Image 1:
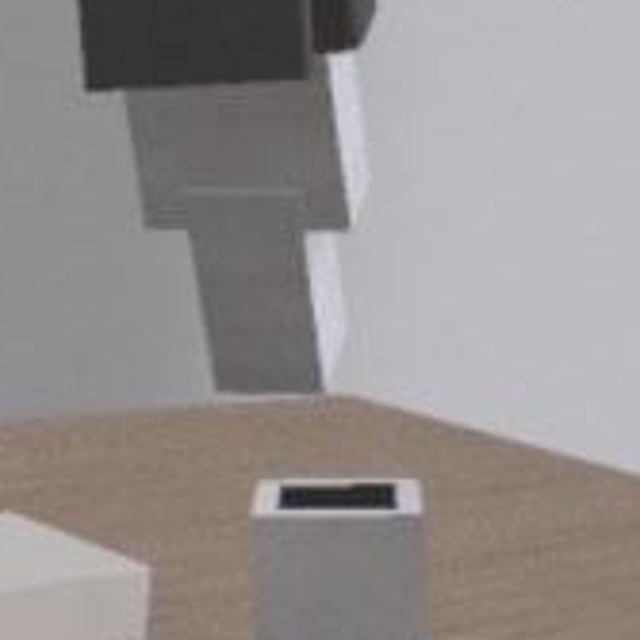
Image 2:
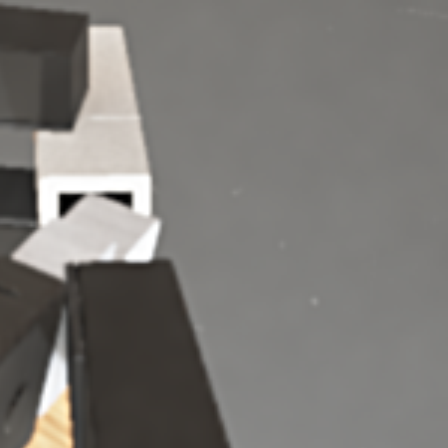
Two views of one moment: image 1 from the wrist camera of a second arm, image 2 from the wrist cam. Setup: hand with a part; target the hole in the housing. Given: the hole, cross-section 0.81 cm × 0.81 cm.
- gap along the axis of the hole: 8.9 mm
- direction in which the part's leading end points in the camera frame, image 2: [0.43, -0.29, 0.85]
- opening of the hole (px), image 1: (337, 496)
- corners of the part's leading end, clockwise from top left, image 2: (90, 191), (161, 218), (144, 283), (75, 255)
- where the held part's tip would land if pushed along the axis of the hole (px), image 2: (111, 193)
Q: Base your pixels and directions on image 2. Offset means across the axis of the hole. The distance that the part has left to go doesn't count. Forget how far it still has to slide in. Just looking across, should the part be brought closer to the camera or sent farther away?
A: farther away
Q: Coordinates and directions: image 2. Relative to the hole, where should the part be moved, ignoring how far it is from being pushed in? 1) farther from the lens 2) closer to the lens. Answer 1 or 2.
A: 1
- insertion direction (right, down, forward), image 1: [0.01, 0.99, 0.17]
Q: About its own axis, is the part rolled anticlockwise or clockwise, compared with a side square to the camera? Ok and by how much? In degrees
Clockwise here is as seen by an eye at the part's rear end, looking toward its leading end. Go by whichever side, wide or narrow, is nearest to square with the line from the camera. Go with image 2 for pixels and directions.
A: anticlockwise, 25°
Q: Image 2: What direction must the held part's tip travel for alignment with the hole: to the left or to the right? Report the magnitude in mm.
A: left, 2.0 mm
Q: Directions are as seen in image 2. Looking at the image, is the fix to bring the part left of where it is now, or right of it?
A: The fix is to bring it left.
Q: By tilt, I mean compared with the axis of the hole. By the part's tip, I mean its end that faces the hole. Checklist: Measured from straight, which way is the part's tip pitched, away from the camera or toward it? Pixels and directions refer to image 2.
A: The tip is pitched 9° away from the camera.
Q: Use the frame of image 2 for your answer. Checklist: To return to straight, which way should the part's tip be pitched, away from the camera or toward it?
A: The tip should be pitched 9° toward the camera.
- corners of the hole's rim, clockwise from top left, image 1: (280, 484), (395, 483), (398, 508), (276, 510)
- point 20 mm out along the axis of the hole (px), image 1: (333, 202)
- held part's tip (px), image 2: (117, 237)
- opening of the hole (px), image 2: (95, 224)
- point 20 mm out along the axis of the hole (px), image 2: (109, 331)
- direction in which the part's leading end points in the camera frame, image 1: [0.10, 0.82, 0.57]
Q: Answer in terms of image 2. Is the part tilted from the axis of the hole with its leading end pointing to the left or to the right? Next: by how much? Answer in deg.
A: right, 24°
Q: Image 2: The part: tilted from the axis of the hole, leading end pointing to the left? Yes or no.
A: no
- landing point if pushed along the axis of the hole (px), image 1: (285, 492)
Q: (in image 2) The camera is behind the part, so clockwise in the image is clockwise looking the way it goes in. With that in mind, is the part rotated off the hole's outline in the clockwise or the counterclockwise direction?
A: It's rotated off in the clockwise direction.
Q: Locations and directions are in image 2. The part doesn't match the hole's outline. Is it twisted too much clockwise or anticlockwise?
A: clockwise
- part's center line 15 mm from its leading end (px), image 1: (253, 171)
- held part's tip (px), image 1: (282, 363)
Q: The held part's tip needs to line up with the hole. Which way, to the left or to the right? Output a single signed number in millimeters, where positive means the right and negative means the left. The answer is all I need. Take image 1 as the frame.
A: 3.6
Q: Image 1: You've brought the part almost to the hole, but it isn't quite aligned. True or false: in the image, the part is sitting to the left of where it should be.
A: True
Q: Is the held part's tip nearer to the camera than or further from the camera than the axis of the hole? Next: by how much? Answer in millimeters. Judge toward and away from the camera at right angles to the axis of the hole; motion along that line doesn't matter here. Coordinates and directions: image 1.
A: further, 1.7 mm
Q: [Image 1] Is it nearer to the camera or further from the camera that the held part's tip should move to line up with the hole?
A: nearer
